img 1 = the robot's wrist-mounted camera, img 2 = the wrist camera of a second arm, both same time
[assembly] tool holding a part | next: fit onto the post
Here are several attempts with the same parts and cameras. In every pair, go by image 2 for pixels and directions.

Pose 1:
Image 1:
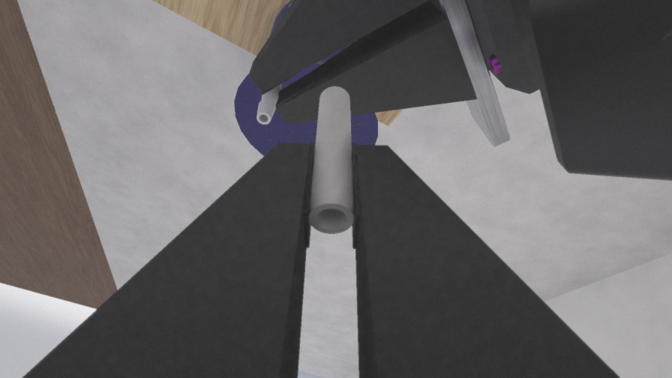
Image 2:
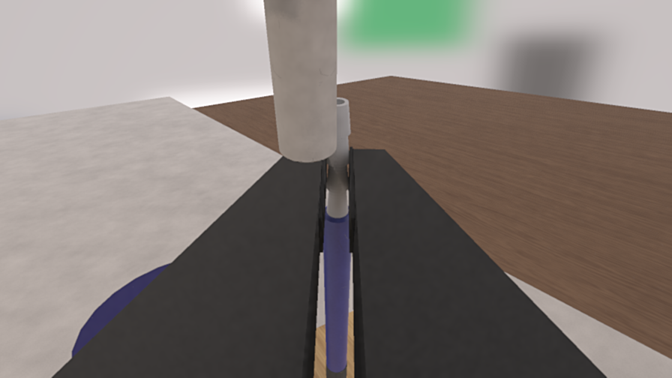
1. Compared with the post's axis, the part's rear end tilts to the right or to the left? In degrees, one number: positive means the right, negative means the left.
0.0
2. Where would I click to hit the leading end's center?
(308, 148)
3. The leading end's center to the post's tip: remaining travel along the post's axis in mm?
2.2 mm

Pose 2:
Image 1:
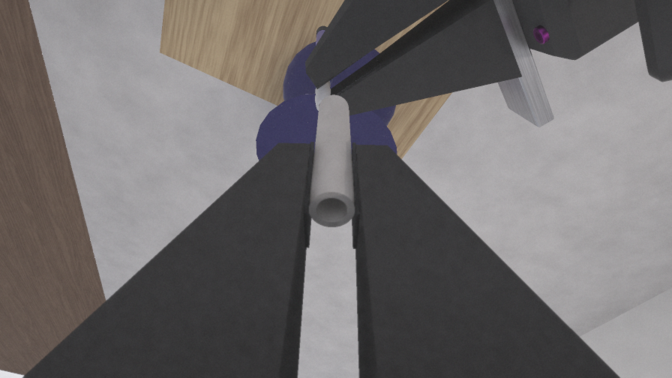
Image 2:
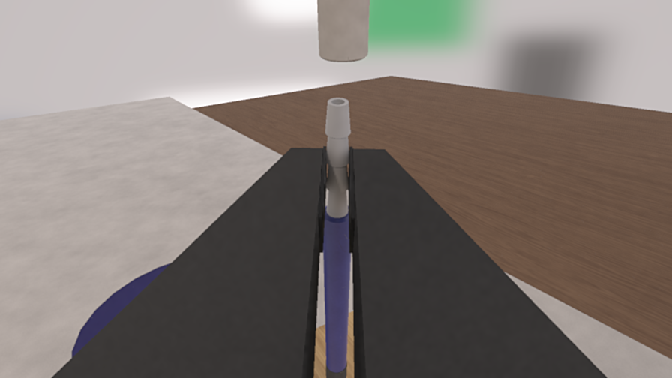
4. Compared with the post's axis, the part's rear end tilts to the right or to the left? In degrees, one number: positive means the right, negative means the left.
-1.2
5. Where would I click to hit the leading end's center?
(343, 56)
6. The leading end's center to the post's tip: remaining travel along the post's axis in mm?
10.0 mm

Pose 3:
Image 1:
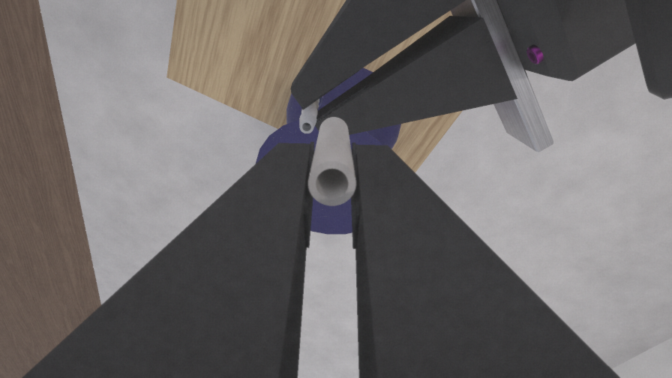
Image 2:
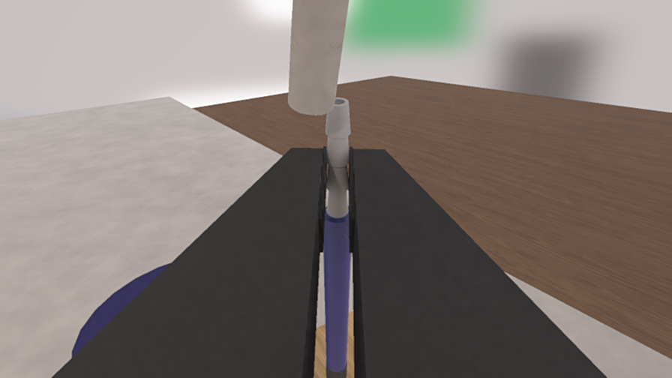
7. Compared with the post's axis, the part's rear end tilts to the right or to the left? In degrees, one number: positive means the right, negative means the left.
7.1
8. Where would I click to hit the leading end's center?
(311, 104)
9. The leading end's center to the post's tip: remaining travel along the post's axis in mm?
2.2 mm

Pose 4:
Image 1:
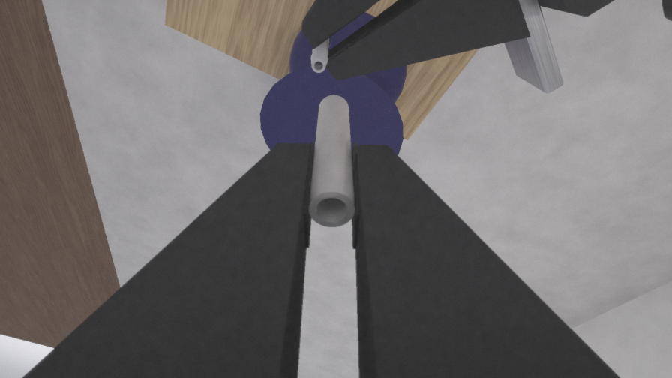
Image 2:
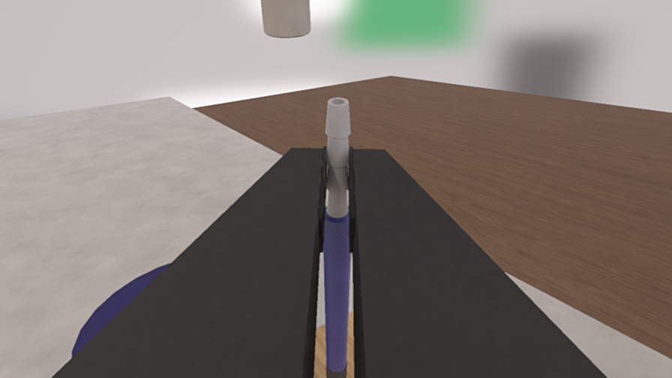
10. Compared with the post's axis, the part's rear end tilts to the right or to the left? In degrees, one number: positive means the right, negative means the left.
0.0
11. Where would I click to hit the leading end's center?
(287, 32)
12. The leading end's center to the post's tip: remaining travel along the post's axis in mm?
12.5 mm

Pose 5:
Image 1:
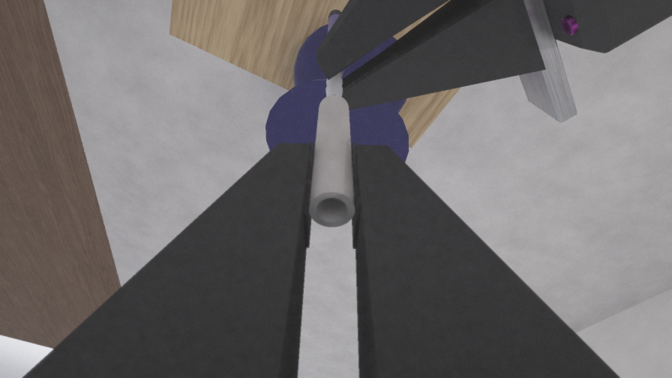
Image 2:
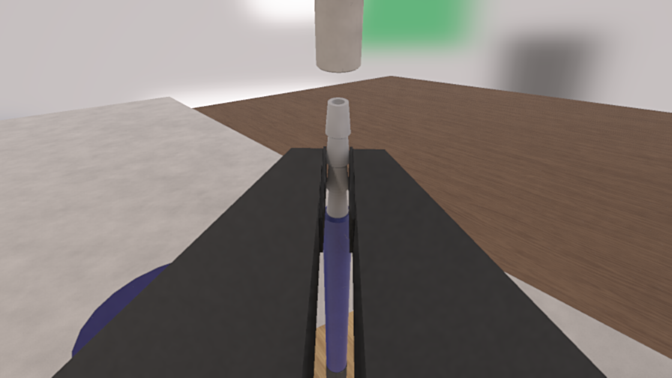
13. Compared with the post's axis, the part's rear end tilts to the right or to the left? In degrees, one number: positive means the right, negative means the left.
0.0
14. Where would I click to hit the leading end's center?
(338, 65)
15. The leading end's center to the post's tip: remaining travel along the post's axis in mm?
7.0 mm

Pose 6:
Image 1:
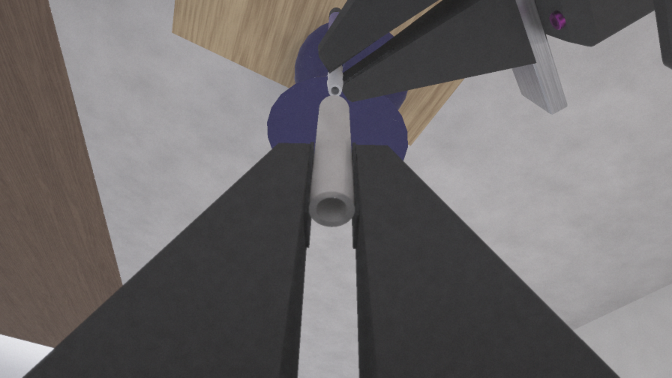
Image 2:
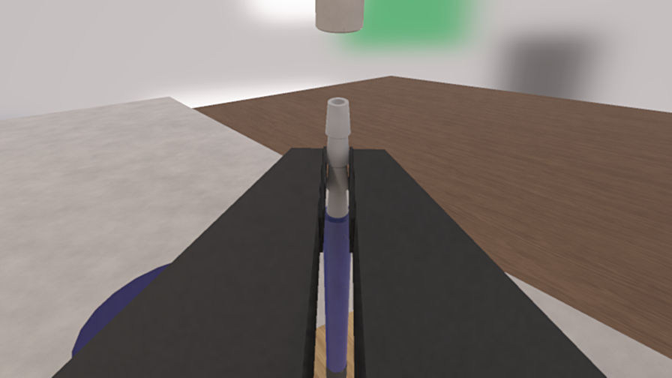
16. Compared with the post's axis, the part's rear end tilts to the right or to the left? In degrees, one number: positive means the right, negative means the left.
0.3
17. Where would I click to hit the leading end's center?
(339, 27)
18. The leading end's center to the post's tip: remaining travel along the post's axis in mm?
13.5 mm
